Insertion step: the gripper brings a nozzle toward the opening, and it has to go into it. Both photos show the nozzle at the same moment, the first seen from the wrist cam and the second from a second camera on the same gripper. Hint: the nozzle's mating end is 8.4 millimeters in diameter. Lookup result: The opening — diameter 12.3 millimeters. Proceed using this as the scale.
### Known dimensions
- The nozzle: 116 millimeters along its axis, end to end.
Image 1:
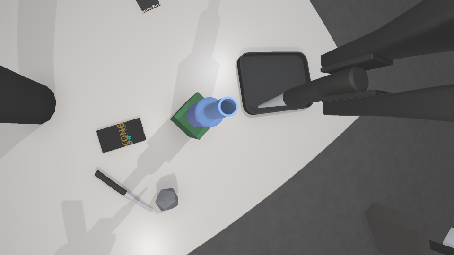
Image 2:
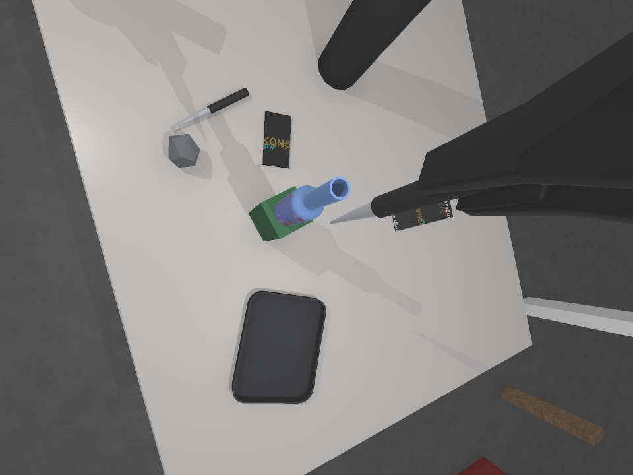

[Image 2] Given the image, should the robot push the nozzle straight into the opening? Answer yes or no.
No. Swing the nozzle's rear end 2.3° toward the bottom of the picture and 2.8° to the near side, pivoting on its tip. Shift the nozzle 19.7 mm toward the top of the picture and 15.2 mm to the far side. Then slide it straight in.
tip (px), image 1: (258, 106)
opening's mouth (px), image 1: (228, 106)
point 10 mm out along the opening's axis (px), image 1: (232, 105)
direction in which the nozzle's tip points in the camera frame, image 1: [-0.22, 0.02, 0.98]
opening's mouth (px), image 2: (340, 188)
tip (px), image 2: (330, 222)
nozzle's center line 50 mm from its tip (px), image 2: (373, 209)
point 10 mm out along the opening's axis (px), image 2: (346, 185)
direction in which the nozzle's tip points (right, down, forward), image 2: [-0.38, 0.09, 0.92]
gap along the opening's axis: 1.3 mm
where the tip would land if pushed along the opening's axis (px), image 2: (329, 222)
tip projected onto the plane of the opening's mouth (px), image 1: (258, 107)
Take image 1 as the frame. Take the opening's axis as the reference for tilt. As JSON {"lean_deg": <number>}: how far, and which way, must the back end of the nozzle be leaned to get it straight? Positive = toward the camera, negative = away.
{"lean_deg": -3.2}
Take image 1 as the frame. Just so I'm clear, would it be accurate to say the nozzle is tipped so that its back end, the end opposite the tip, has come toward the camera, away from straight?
Yes
